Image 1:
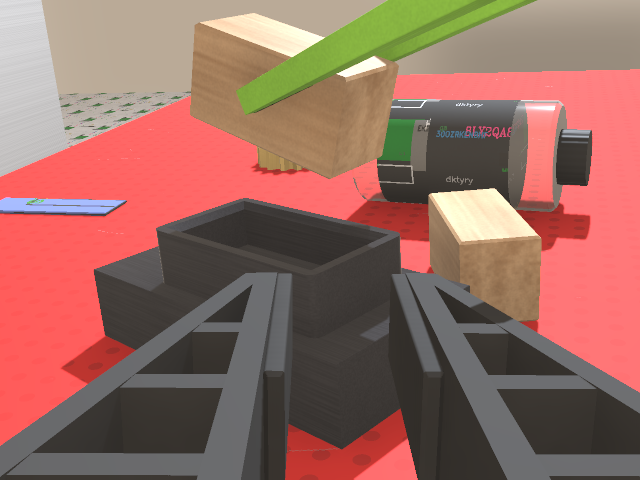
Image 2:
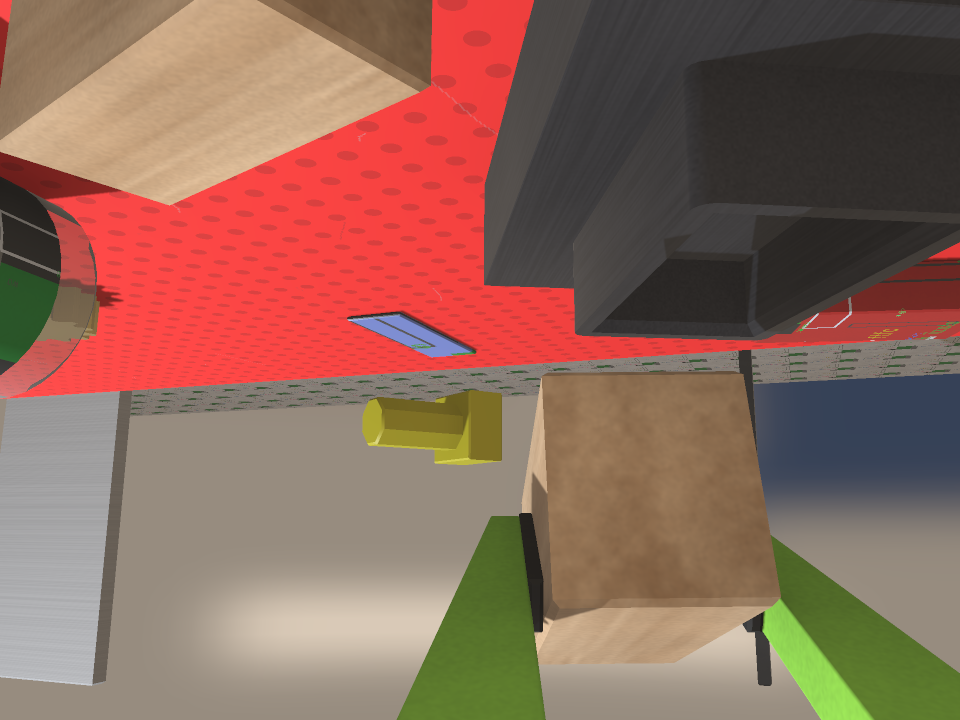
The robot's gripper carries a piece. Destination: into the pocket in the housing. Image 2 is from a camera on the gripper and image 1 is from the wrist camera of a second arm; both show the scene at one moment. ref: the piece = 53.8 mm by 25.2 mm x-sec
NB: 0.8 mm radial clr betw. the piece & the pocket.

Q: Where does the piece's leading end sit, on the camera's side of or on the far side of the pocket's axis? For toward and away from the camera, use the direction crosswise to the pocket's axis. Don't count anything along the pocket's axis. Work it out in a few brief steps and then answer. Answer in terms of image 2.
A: Image 2: leading end at (611, 445), pocket at (738, 290)
Image 1: leading end at (284, 137), pocket at (273, 230)
Let g be the gap along the axis, d the offset away from image 2's camera, and s the offset to the right in image 2
s ≈ -19.8 mm
In image 2 it looks 22.2 mm out along the axis: 0.96 g + 0.27 d + 0.02 s = 22.2
In image 1 it looks 5.8 mm across the axis (right is positive): -0.88 d - 0.48 s = 5.8
Solving: g = 22.4 mm, d = 4.2 mm
Answer: Far side

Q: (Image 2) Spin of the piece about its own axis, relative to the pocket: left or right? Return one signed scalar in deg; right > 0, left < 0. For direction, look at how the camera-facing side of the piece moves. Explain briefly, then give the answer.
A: Across its leading end, its midline runs from (534, 445) to (687, 444)
Matched to the pocket, that would run from (535, 443) to (685, 447)
So it's rolled about 6° left
Answer: -6

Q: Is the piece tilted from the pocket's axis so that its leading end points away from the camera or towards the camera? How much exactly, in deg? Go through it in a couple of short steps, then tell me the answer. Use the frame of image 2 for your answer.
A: If it were straight, the piece would be seen about 85° from end-on
It's seen about 70° from end-on
Its tail end leans 85 - 70 = 15° towards the camera, so its leading end points away from the camera
Answer: Away, 15 deg

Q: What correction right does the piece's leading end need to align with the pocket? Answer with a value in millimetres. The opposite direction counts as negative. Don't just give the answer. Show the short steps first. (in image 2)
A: Leading end at (611, 445), pocket at (738, 290)
Gap along the axis ≈ 22.3 mm
Pushed straight in, it lands at (607, 304)
Its miss has a component of 131.7 px left
Scale that way ≈ 6.66 px/mm
Offset = 131.7 / 6.66 = 19.8 mm
Answer: +19.8

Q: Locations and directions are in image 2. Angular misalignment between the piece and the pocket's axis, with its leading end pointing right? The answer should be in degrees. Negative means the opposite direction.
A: -4

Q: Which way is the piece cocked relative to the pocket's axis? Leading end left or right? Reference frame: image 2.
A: Left
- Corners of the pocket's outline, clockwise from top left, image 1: (175, 226), (243, 203), (378, 235), (310, 266)
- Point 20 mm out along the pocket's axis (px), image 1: (266, 162)
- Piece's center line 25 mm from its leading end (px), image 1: (293, 55)
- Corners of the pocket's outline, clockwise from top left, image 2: (604, 330), (724, 220), (942, 229), (748, 334)
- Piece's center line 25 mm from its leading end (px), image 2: (625, 612)
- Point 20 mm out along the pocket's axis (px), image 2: (746, 423)
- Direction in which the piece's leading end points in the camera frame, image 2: [-0.01, -0.89, 0.45]
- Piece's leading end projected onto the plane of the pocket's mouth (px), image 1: (289, 208)

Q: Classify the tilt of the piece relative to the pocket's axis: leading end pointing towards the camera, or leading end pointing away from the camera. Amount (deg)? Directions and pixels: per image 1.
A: Away, 11 deg

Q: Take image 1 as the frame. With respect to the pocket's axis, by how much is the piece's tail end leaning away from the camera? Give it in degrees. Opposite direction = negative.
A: -11

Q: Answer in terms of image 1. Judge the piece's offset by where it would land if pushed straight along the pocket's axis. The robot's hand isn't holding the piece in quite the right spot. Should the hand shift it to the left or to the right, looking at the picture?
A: It should shift it to the left.

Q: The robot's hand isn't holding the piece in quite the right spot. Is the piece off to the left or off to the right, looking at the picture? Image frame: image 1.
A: It's off to the right.
